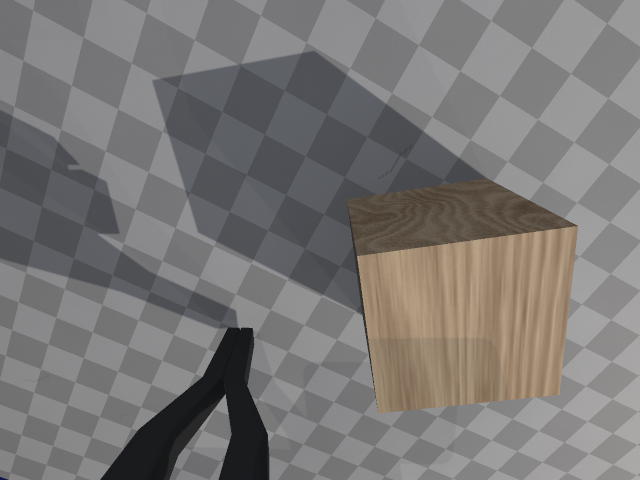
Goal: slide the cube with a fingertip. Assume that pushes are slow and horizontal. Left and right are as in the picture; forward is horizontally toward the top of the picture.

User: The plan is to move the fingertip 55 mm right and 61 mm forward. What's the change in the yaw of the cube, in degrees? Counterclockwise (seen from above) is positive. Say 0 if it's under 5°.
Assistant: -40
